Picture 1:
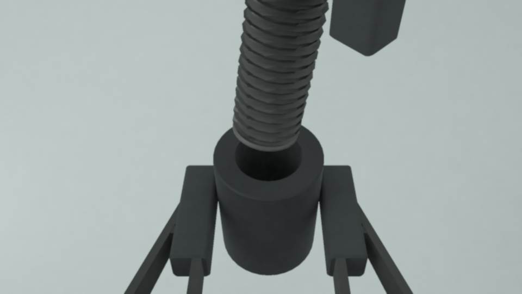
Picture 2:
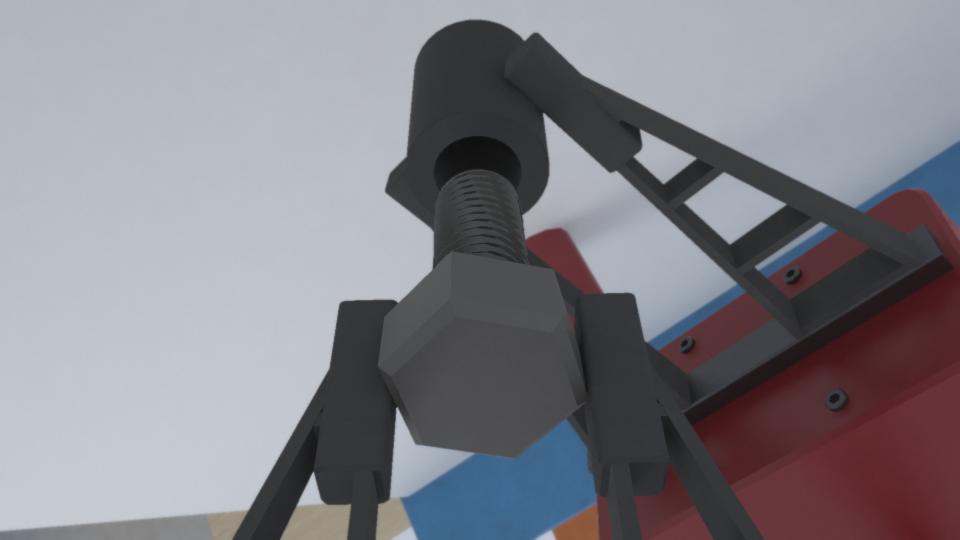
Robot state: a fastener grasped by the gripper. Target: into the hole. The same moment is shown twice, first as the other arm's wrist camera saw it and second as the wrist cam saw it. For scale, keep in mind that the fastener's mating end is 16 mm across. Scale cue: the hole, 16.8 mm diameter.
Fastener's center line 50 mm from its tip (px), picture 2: (485, 377)
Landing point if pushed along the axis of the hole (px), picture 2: (477, 177)
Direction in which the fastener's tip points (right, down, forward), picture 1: [-0.13, 0.74, 0.66]
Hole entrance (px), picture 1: (268, 154)
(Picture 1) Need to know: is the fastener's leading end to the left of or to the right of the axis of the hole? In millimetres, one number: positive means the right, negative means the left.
-0.7
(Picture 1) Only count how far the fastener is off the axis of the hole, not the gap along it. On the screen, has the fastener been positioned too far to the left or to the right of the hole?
It has been positioned too far to the left.
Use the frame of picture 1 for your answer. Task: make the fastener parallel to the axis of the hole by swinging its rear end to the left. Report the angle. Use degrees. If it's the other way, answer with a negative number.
+8
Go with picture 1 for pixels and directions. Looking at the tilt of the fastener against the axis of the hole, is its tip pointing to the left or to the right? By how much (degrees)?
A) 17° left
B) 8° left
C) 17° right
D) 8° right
B
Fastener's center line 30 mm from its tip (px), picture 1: (285, 9)
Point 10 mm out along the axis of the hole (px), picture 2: (478, 205)
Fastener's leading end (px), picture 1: (265, 130)
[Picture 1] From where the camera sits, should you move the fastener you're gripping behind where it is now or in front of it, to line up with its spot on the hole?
Behind
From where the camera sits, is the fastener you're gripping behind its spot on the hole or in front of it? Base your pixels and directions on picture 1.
In front
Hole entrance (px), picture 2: (477, 173)
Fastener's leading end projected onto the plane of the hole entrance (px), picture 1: (265, 156)
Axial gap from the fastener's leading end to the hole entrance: 9.2 mm
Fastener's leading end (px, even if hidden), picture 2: (478, 206)
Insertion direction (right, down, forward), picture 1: [0.00, 0.67, 0.75]
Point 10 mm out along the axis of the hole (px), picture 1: (268, 125)
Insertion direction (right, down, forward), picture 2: [-0.02, -0.67, 0.75]
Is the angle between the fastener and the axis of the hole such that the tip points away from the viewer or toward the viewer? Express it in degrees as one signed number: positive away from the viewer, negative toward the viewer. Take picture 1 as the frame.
-6
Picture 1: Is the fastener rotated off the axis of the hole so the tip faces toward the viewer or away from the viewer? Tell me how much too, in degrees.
Toward, 6°
